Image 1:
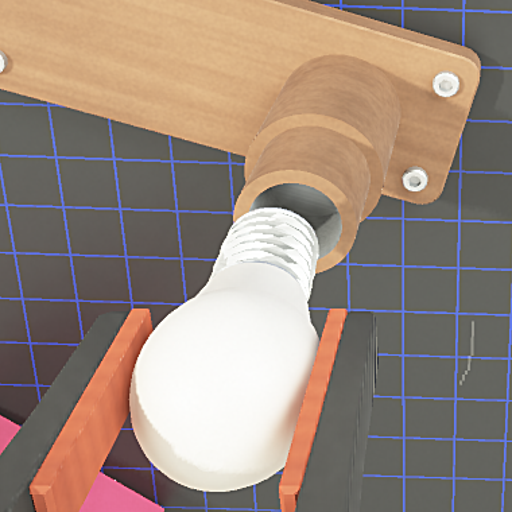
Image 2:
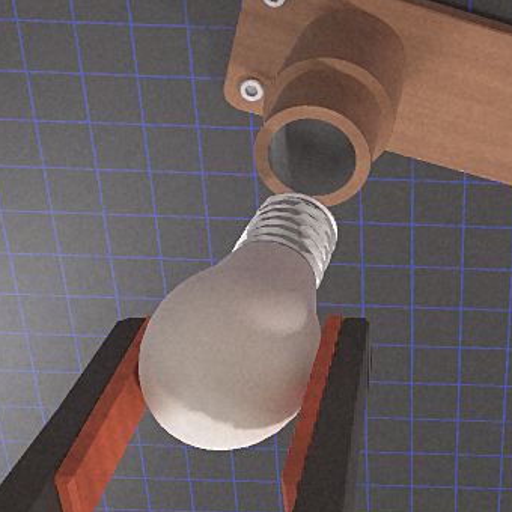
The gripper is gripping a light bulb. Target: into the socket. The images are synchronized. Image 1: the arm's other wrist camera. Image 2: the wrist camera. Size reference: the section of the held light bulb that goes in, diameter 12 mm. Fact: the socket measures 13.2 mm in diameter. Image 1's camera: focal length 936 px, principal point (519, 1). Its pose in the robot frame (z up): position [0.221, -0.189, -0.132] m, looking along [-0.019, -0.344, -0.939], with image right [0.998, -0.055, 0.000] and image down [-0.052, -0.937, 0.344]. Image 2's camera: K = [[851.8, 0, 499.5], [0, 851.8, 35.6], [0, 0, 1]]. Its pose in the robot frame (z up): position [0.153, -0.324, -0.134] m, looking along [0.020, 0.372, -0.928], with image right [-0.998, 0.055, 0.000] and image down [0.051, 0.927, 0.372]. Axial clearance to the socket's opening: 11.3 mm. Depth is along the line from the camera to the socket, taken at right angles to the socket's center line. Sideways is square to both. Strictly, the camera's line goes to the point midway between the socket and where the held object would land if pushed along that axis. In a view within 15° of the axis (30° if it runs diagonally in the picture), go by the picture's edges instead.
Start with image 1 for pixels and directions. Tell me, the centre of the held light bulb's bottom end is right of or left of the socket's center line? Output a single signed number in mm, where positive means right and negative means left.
-1.7
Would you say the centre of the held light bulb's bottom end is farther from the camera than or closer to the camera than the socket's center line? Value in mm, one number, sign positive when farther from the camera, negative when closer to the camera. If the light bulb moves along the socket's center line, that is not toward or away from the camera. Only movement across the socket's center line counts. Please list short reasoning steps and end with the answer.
Image 1: leading end at (273, 244), socket at (295, 223)
Image 2: leading end at (297, 226), socket at (312, 157)
Let g be the gap along the axis, d the offset away from image 1's camera, and s the offset to the right in image 1
s ≈ -1.7 mm
In image 1 it looks 3.3 mm out along the axis: 0.58 g + 0.81 d + 0.01 s = 3.3
In image 2 it looks 9.4 mm out along the axis: 0.53 g - 0.85 d = 9.4
Solving: g = 11.3 mm, d = -4.0 mm
=> -4.0
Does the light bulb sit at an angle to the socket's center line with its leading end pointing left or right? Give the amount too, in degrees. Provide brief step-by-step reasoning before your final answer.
Leading end at (273, 244)
30 mm back along its center line: (219, 425)
If it were straight, that would be at (197, 424)
The difference has a component of 20.6 px right
At about 10.33 px/mm, that's 20.6 / 10.33 = 2.0 mm
Its rear end leans asin(2.0 / 30) = 4° that way, so its leading end points left
=> left, 4°
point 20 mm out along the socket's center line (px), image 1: (257, 317)
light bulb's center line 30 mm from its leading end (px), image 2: (214, 389)
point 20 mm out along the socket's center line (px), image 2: (279, 237)
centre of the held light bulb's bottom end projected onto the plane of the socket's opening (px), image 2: (313, 183)
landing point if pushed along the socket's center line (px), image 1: (293, 197)
